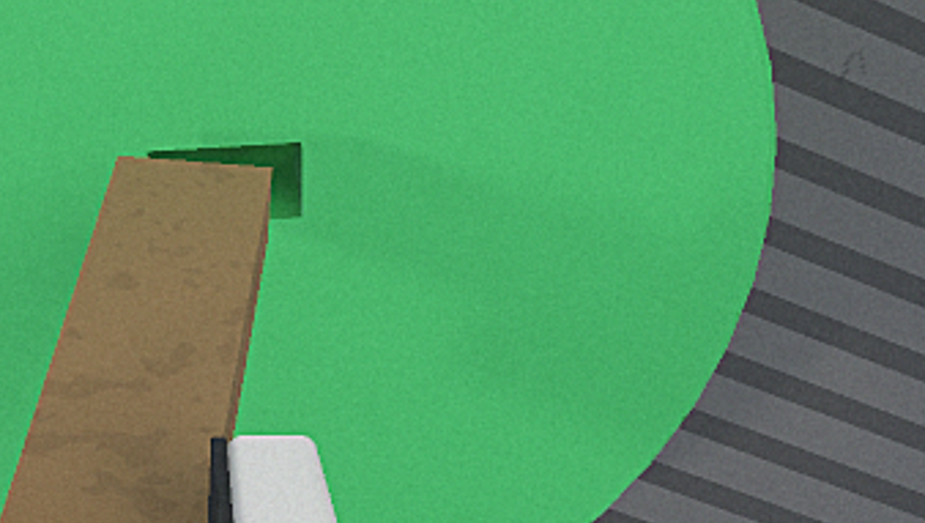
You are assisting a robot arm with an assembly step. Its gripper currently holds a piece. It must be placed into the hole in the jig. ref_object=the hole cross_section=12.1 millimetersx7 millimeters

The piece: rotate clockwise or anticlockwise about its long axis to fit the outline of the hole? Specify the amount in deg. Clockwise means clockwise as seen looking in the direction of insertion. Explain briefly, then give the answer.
Across its leading end, its midline runs from (123, 190) to (264, 202)
Matched to the hole, that would run from (124, 195) to (264, 197)
So it's rolled about 4° clockwise
Answer: Anticlockwise, 4 degrees

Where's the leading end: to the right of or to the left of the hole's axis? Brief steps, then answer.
Leading end at (193, 196), hole at (225, 185)
Gap along the axis ≈ 8.6 mm
Pushed straight in, it lands at (189, 138)
Its miss has a component of 31.7 px to the left
Scale that way ≈ 12.71 px/mm
Offset = 31.7 / 12.71 = 2.5 mm
Answer: Left

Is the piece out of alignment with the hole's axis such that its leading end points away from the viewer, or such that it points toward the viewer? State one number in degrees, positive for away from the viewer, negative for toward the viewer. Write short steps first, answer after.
Leading end at (193, 196)
30 mm back along its center line: (137, 424)
If it were straight, that would be at (213, 450)
The difference has a component of 28.1 px toward the viewer
At about 12.47 px/mm, that's 28.1 / 12.47 = 2.3 mm
Its rear end leans asin(2.3 / 30) = 4° that way, so its leading end points away from the viewer
Answer: 4

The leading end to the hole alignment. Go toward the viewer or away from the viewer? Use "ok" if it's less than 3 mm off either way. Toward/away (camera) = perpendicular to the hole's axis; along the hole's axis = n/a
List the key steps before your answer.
Leading end at (193, 196), hole at (225, 185)
Gap along the axis ≈ 8.6 mm
Pushed straight in, it lands at (189, 138)
Its miss has a component of 50.3 px toward the viewer
Scale that way ≈ 10.94 px/mm
Offset = 50.3 / 10.94 = 4.6 mm
Answer: Away

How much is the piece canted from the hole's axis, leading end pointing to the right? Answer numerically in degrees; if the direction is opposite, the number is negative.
9

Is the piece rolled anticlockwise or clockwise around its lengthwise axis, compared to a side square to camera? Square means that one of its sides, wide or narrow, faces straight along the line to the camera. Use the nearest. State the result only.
Anticlockwise
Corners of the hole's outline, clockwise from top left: (146, 151), (301, 142), (302, 217), (151, 226)
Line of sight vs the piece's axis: 29 degrees
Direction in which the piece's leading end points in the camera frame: [0.16, -0.56, 0.82]
